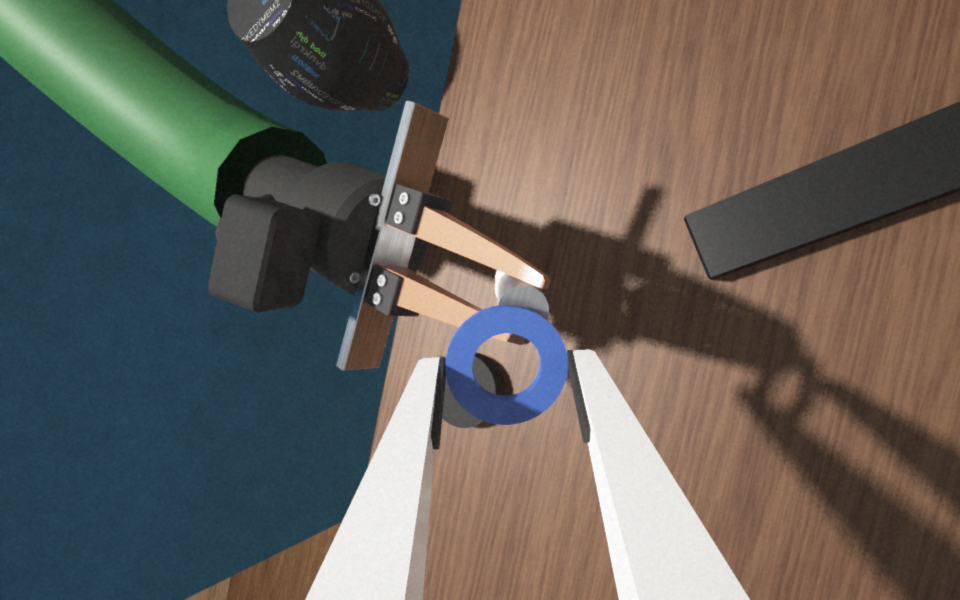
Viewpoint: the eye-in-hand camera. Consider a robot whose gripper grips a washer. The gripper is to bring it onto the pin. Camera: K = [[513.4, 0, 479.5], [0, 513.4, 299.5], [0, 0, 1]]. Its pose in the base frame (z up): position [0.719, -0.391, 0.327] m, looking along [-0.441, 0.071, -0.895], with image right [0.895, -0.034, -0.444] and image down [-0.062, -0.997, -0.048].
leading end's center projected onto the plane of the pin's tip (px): [505, 360]

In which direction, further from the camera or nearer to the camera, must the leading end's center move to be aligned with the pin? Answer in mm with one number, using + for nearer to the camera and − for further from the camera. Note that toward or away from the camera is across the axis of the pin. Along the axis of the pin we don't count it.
+16.0

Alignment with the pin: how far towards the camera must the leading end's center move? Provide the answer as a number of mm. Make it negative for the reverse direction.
+16.0

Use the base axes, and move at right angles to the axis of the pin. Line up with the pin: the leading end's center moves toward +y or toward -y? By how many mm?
+y, 16.1 mm

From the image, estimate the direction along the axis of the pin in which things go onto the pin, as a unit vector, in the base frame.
[-0.39, 0.26, -0.88]
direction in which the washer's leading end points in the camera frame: [-0.05, -0.19, 0.98]
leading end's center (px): [505, 363]
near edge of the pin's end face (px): [520, 285]

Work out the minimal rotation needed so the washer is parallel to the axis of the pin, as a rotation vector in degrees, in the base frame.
[0, -4, -1]
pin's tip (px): [523, 311]

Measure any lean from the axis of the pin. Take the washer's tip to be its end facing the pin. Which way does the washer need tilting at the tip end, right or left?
Right

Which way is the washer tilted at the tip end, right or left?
Left
